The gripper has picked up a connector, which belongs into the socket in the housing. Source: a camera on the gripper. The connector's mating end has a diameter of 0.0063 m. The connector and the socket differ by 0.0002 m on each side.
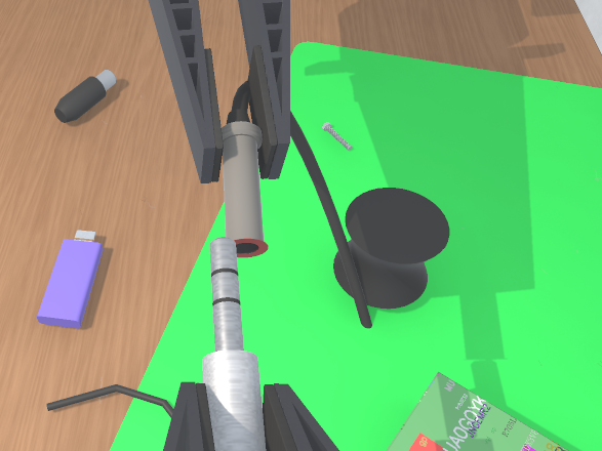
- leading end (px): x=222, y=241
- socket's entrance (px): x=245, y=248
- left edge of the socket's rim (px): x=231, y=248
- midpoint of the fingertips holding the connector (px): x=232, y=420
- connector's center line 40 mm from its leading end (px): x=232, y=405
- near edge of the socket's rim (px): x=245, y=242
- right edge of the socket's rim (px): x=258, y=247
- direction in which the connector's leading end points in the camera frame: [0.01, -0.86, 0.51]

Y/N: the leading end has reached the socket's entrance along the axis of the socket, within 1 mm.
yes
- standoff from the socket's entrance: 1 mm
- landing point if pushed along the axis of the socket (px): x=222, y=238

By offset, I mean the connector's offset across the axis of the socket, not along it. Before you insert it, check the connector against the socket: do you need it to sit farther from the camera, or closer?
Farther

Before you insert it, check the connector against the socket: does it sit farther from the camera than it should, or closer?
Closer

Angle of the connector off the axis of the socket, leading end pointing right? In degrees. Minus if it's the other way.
-1

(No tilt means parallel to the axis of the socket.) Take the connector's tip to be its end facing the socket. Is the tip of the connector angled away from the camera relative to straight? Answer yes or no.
yes

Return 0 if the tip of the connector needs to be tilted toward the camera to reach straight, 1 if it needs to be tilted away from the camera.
0
